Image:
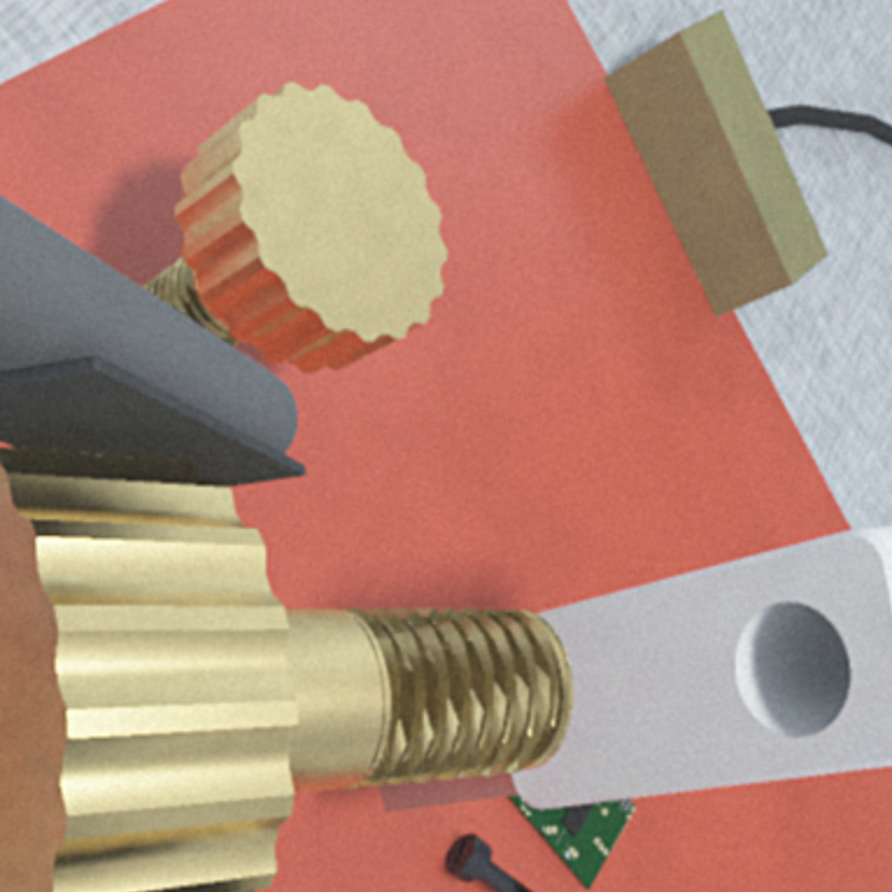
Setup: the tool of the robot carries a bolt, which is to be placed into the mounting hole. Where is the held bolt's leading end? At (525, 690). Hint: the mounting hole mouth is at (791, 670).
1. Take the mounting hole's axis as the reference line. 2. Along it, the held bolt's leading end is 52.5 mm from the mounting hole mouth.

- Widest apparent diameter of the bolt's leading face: 150 px
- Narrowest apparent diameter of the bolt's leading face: 93 px
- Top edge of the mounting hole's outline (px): (777, 602)
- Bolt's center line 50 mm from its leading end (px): (121, 708)
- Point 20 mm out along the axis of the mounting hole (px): (709, 689)
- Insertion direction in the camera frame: [0.67, -0.17, 0.72]
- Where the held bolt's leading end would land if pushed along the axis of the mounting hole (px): (773, 640)
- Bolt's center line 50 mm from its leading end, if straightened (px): (154, 765)
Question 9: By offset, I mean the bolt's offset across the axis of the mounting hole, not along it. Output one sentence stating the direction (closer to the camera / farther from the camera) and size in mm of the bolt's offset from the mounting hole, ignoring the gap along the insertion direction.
The bolt is 2 mm farther from the camera.
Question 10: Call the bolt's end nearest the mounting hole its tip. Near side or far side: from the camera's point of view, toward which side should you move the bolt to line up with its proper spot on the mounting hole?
Near side
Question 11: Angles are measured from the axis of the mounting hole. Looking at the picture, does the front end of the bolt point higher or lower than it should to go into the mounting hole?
lower
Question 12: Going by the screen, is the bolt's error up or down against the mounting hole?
The error is up on the screen.
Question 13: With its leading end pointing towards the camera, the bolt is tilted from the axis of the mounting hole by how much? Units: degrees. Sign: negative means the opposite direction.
5.5
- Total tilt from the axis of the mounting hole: 9.0°
